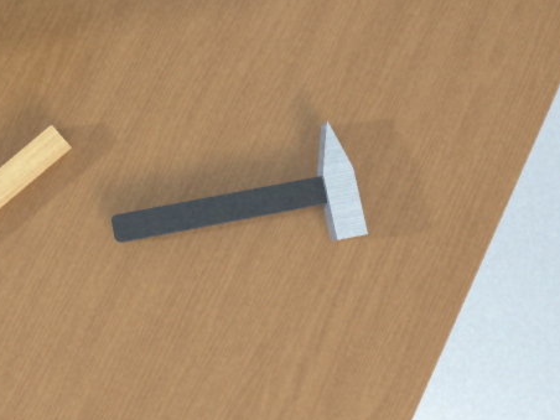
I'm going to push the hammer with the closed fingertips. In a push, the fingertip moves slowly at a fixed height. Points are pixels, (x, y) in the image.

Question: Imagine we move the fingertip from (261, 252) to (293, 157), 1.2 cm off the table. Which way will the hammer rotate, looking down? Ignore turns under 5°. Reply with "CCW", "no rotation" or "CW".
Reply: CW
